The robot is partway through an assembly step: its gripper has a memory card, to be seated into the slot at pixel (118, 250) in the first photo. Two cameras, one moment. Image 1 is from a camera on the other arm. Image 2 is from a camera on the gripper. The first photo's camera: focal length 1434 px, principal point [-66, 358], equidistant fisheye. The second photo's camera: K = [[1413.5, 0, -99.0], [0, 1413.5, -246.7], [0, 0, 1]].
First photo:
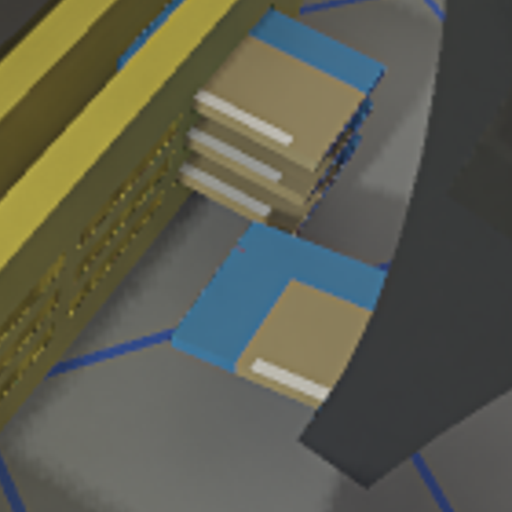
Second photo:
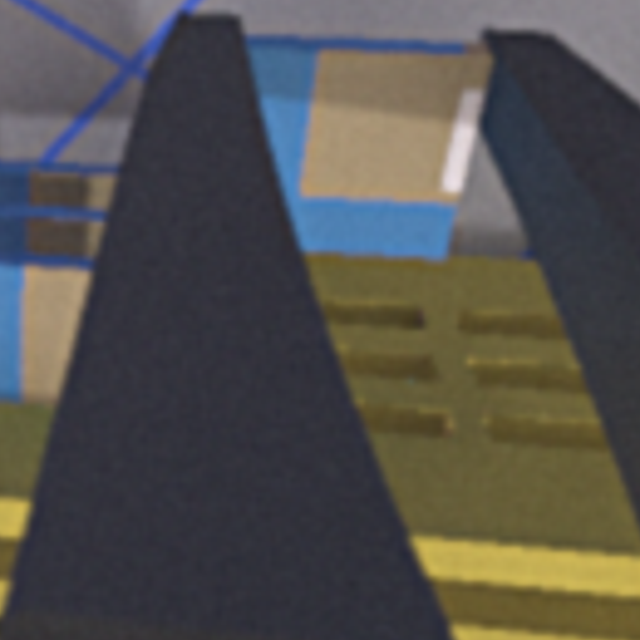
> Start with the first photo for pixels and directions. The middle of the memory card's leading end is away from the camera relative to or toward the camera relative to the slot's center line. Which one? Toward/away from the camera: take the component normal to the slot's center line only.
toward
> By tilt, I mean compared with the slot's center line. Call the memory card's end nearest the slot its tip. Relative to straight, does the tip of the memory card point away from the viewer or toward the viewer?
away
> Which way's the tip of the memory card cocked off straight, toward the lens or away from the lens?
Away
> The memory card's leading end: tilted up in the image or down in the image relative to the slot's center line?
down
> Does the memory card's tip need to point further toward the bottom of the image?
No
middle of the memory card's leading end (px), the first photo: [213, 280]
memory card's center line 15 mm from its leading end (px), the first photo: [313, 321]
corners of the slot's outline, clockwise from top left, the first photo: [164, 187], [161, 203], [68, 317], [71, 302]
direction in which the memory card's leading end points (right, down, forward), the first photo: [-0.81, -0.37, 0.45]
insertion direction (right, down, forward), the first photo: [-0.81, -0.49, 0.31]
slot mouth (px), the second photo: [312, 309]
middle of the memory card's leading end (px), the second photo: [331, 244]
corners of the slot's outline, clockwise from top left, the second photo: [204, 290], [419, 306], [425, 328], [206, 312]
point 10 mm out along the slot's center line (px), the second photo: [320, 245]
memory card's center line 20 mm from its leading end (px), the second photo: [351, 125]
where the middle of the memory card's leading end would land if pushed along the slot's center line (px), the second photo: [319, 339]
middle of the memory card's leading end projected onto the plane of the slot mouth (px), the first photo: [121, 230]
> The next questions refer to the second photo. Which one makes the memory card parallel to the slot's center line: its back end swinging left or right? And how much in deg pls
1° left
